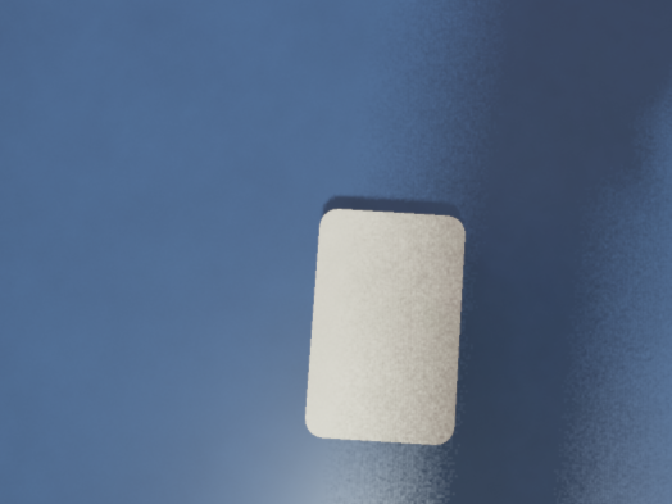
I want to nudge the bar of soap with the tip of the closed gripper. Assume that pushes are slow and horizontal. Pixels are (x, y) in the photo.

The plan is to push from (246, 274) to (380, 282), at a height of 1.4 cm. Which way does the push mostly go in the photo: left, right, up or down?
right

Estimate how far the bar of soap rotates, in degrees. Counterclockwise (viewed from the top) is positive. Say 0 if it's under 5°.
-21
